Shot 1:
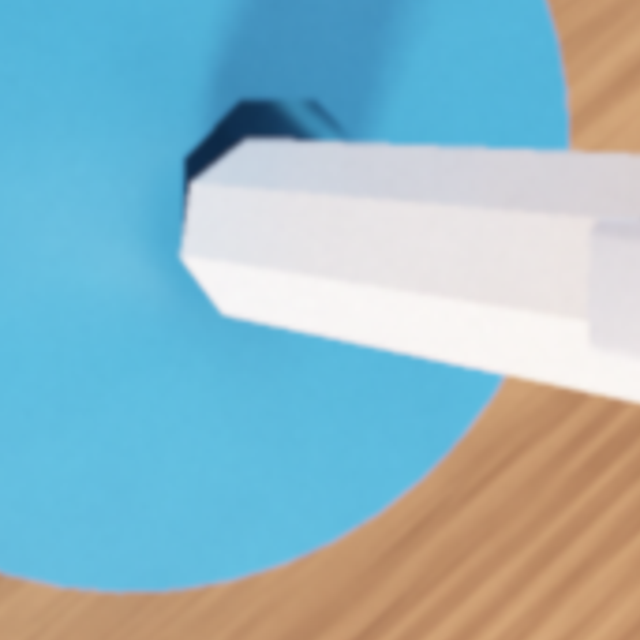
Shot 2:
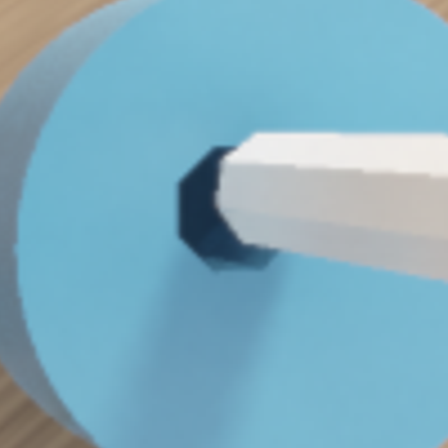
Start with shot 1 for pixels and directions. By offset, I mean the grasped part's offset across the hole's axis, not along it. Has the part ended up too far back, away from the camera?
No
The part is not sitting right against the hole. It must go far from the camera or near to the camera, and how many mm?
Far from the camera, by 2.1 mm.
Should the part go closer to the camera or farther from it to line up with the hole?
Farther
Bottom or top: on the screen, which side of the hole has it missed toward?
bottom
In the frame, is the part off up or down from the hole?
down
